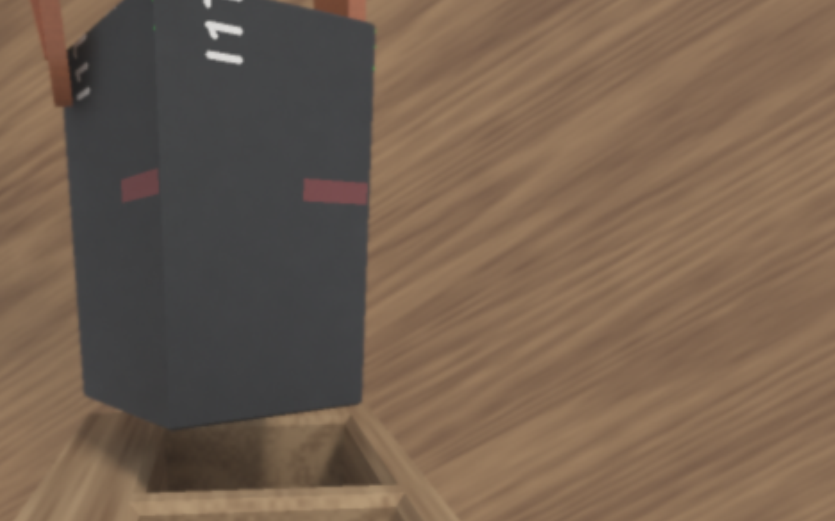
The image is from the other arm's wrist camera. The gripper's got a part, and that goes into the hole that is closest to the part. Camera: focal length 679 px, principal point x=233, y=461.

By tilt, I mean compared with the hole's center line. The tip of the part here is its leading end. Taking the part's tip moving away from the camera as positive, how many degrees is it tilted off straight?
-4°
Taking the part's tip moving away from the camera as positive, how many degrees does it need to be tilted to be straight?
4°
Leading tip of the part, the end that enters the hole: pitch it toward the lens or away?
Away
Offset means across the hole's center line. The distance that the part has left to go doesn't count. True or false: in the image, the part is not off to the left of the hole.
False
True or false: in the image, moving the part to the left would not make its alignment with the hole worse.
False
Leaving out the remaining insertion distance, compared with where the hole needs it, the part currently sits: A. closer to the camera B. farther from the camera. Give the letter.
B
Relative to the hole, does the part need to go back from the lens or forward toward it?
Forward toward the lens, 2 mm.
